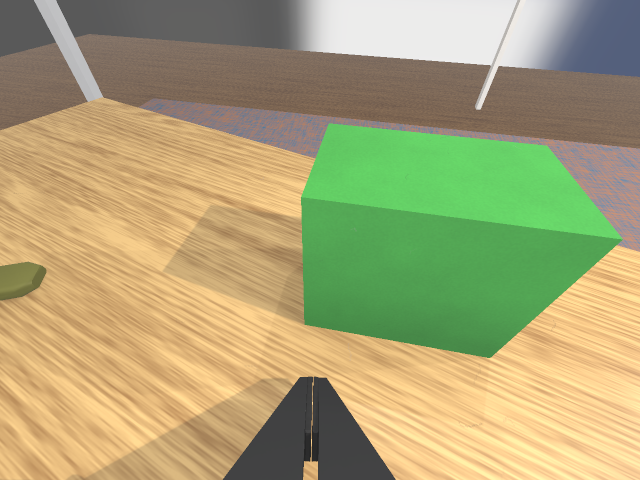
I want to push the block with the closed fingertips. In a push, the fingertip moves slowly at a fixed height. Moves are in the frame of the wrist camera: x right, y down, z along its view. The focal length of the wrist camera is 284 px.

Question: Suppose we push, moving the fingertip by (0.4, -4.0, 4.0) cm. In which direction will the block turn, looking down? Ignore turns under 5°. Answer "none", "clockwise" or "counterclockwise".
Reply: clockwise

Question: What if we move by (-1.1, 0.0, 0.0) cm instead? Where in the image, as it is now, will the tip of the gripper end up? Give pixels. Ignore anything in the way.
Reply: (282, 388)
